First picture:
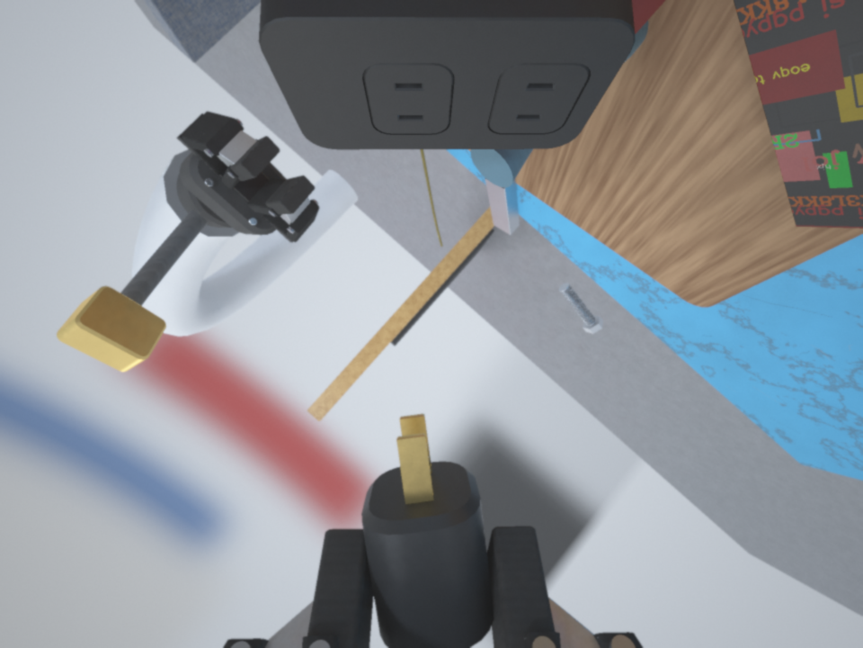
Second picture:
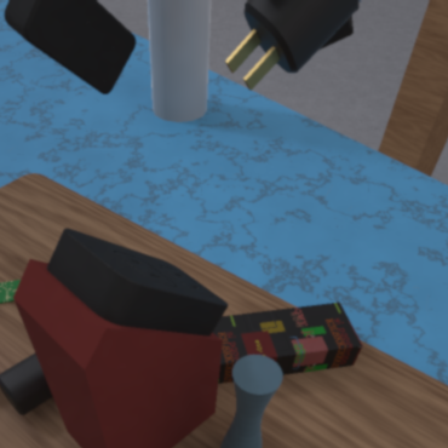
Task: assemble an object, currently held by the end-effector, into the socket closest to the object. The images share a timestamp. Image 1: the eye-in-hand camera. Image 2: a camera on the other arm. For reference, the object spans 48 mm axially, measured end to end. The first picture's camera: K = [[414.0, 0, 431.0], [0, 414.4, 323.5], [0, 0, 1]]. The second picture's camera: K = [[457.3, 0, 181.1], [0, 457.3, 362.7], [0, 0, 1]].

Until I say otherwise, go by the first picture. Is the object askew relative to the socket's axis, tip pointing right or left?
Left
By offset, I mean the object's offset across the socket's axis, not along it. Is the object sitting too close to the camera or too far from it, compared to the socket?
Too close
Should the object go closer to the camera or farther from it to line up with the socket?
Farther
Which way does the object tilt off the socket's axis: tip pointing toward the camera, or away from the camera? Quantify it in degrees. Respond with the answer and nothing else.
Toward, 15 degrees
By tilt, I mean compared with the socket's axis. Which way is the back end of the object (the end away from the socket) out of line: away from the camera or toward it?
Away from the camera
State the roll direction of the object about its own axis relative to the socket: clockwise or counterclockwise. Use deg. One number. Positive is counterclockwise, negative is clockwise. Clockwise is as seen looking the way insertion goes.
0
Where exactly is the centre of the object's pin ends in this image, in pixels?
(411, 424)
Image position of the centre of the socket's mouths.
(409, 103)
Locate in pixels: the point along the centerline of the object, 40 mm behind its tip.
(432, 579)
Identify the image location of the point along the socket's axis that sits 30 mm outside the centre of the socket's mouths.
(410, 207)
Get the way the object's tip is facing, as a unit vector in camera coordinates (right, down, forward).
[-0.13, -0.98, -0.13]
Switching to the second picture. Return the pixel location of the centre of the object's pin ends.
(237, 76)
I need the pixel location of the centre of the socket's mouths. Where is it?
(145, 268)
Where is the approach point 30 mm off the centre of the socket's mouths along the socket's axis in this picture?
(177, 207)
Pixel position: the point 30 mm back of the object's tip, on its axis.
(296, 11)
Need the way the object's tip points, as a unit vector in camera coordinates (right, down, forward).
[-0.71, 0.63, 0.32]
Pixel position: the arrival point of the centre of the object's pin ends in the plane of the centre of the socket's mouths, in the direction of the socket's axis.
(140, 264)
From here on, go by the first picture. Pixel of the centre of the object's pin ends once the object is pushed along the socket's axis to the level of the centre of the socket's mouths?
(409, 92)
